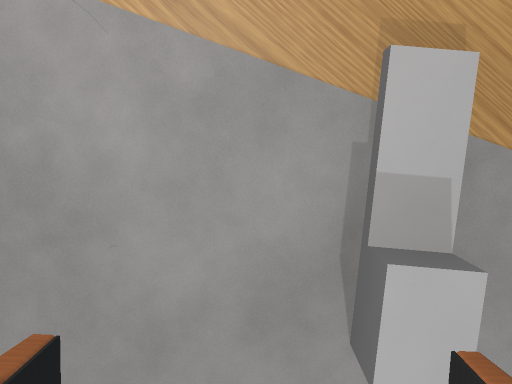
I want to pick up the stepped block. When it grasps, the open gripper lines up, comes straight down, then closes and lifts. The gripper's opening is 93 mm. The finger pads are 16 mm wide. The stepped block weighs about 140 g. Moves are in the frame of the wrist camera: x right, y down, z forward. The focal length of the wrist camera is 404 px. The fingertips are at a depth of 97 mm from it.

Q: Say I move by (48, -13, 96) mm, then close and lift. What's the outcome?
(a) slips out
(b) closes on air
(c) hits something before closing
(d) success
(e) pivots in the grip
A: c

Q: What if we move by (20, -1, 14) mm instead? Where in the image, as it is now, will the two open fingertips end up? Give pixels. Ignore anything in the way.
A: (157, 341) and (496, 355)

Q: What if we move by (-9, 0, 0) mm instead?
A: (22, 366) and (408, 381)

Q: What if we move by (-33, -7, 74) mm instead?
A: (66, 274) and (286, 283)
